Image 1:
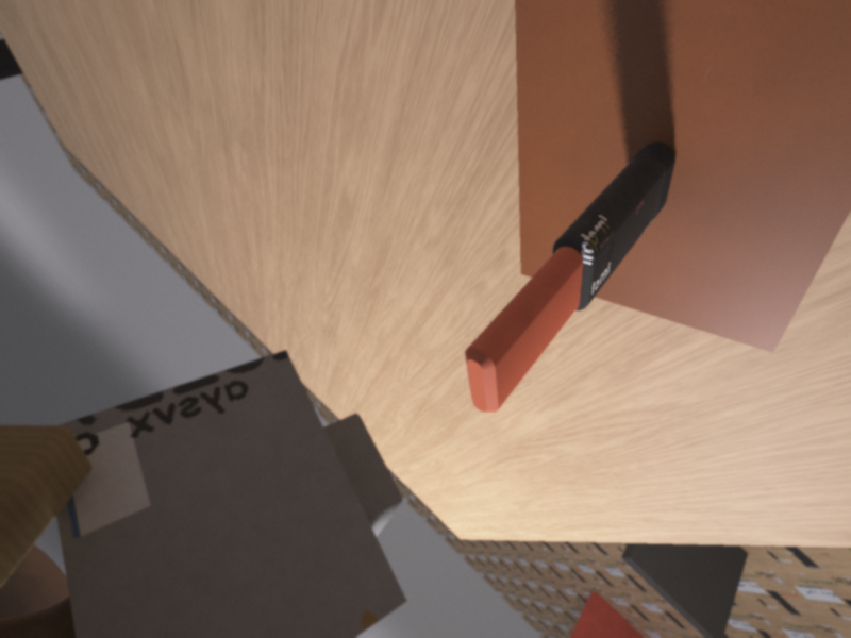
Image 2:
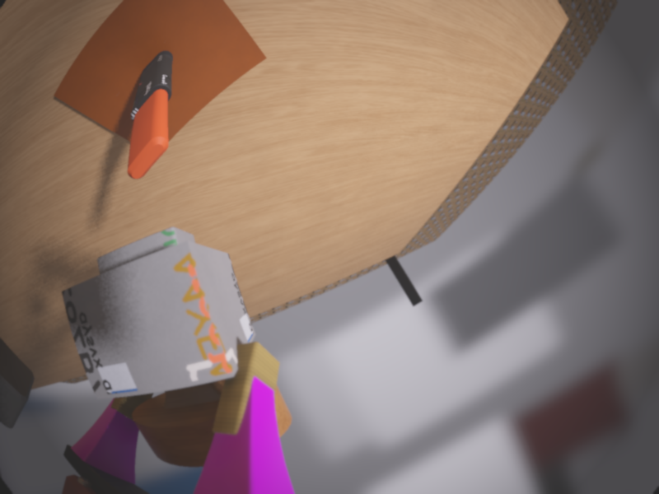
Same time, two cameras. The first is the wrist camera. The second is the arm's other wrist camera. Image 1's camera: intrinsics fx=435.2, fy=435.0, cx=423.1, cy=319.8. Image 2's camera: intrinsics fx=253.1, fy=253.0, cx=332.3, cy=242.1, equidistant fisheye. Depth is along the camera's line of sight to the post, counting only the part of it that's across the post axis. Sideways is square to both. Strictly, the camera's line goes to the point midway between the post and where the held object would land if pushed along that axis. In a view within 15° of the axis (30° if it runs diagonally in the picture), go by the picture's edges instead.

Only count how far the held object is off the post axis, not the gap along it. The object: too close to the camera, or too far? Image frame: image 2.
Too far

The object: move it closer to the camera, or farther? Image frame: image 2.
Closer

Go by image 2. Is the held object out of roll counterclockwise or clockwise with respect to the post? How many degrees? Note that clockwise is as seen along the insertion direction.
clockwise, 23.3 degrees

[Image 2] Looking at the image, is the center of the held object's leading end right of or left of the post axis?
left

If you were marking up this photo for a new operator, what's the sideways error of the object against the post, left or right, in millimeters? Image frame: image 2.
Left, 2 mm

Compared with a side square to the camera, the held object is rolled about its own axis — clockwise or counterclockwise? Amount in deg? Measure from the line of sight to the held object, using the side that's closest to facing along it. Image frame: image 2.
counterclockwise, 30.5 degrees

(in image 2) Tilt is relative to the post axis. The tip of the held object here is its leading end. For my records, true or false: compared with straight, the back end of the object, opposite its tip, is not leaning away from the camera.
False

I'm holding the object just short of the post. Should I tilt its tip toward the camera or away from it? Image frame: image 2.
Away from the camera.

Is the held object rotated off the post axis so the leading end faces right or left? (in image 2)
left

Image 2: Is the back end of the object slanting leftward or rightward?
It slants rightward.

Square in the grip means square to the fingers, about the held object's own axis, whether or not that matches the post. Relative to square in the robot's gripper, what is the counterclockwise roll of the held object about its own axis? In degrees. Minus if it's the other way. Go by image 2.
-23.3
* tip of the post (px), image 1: [477, 387]
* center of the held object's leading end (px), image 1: [367, 481]
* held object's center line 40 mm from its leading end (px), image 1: [123, 609]
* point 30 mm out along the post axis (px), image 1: [393, 487]
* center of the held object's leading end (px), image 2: [144, 246]
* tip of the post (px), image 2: [146, 162]
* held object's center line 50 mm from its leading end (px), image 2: [195, 397]
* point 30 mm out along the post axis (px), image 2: [149, 223]
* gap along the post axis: 34 mm
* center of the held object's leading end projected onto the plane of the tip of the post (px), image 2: [141, 174]
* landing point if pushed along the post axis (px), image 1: [468, 366]

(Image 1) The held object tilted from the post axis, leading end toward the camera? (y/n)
no

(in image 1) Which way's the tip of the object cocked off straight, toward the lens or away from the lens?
Away

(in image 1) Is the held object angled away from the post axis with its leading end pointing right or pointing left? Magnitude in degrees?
right, 20.4 degrees
